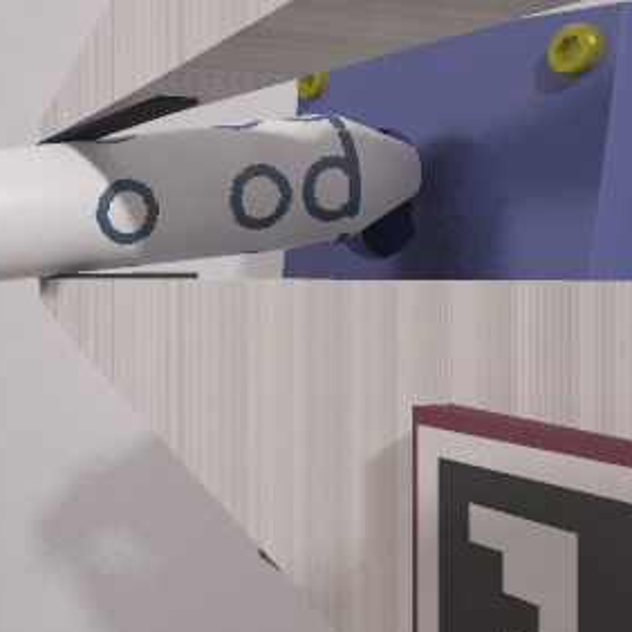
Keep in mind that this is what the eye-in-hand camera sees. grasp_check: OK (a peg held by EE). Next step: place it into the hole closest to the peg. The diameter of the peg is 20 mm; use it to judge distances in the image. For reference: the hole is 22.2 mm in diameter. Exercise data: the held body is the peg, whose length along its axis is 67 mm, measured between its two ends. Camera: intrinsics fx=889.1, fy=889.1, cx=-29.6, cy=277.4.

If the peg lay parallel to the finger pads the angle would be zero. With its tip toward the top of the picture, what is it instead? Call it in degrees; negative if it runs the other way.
6
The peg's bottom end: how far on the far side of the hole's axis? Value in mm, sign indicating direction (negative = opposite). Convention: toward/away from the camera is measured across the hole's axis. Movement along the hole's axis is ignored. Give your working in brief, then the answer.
Tip at [408, 170], hole at [376, 194]
Gap along the axis ≈ 5.8 mm
Pushed straight in, it lands at [438, 171]
Its miss has a component of 59.7 px nearer to the camera
Scale that way ≈ 4.64 px/mm
Offset = 59.7 / 4.64 = 12.9 mm
=> -12.9
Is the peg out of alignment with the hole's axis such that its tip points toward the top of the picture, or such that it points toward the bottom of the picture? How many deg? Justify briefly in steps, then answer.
Tip at [408, 170]
50 mm back along its center line: [84, 206]
If it were straight, that would be at [111, 157]
The difference has a component of 51.1 px toward the bottom of the picture
At about 6.94 px/mm, that's 51.1 / 6.94 = 7.4 mm
Its back end leans asin(7.4 / 50) = 9° that way, so its tip points toward the top of the picture
=> 9 deg up
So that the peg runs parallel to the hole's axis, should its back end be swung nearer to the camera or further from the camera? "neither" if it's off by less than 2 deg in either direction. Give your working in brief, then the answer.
If it were straight, the peg would be seen about 47° from end-on
It's seen about 63° from end-on
Its back end leans 63 - 47 = 16° further from the camera, so its tip points nearer to the camera
=> Nearer
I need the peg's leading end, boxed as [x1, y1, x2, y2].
[395, 144, 421, 196]
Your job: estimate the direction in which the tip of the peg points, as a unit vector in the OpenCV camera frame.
[0.99, -0.11, 0.01]
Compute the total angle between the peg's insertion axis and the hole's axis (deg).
18
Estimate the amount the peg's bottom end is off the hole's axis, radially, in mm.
13.5
